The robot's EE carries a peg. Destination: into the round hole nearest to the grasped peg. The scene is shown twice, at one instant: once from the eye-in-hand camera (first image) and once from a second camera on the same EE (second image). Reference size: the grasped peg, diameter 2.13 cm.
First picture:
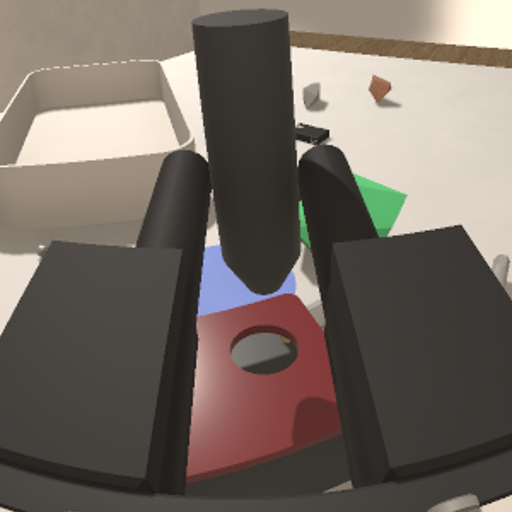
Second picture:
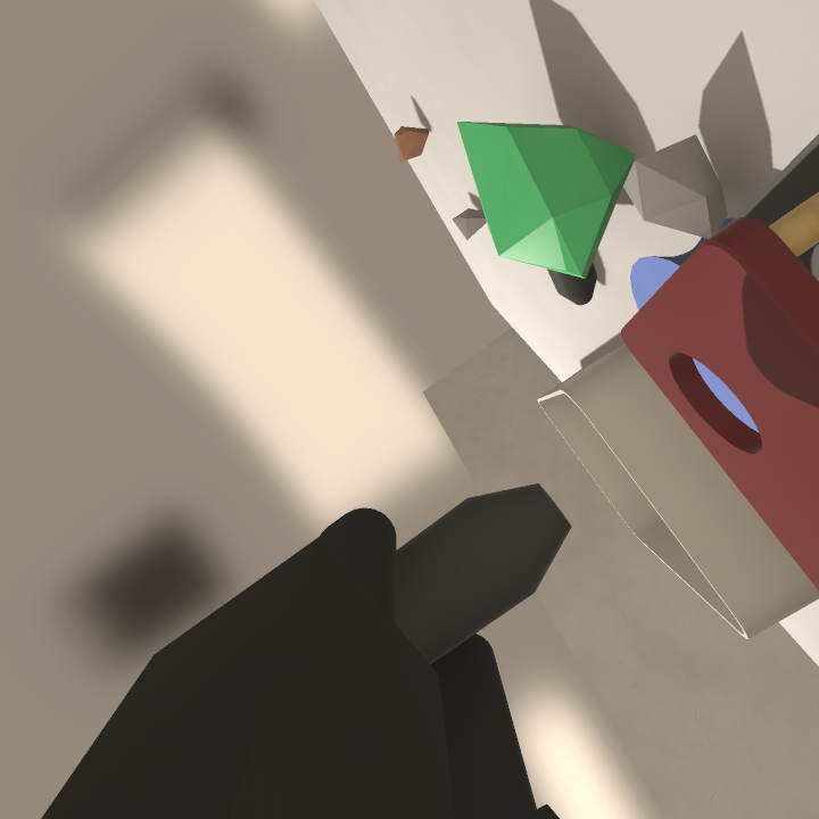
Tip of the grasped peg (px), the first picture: (264, 283)
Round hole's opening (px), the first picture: (264, 348)
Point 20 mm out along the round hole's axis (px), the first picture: (262, 311)
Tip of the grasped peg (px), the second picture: (554, 504)
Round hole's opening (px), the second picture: (712, 402)
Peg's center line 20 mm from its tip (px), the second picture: (470, 564)
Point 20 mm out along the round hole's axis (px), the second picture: (617, 464)
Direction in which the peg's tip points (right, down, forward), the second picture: [0.78, -0.61, -0.15]
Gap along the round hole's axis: 34 mm
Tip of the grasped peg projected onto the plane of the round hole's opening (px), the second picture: (714, 400)
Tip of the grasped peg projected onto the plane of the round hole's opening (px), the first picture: (267, 351)
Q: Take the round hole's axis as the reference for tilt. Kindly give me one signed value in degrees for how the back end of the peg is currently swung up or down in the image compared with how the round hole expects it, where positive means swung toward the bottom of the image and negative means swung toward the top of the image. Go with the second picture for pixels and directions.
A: +2°
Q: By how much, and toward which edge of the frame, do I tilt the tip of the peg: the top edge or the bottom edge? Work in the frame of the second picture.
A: 2° toward the bottom edge
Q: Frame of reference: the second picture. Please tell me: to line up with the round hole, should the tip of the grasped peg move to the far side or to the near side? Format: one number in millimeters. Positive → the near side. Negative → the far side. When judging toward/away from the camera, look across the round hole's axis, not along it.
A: -2
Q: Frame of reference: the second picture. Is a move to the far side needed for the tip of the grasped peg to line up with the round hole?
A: Yes
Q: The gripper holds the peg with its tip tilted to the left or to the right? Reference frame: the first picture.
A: The tip is tilted to the right.
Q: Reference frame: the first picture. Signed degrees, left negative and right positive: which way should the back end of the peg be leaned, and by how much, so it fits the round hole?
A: +3°
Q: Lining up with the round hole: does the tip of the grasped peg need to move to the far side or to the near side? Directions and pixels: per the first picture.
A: Far side
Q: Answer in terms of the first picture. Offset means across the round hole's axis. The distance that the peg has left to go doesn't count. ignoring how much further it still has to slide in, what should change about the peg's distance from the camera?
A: make it farther
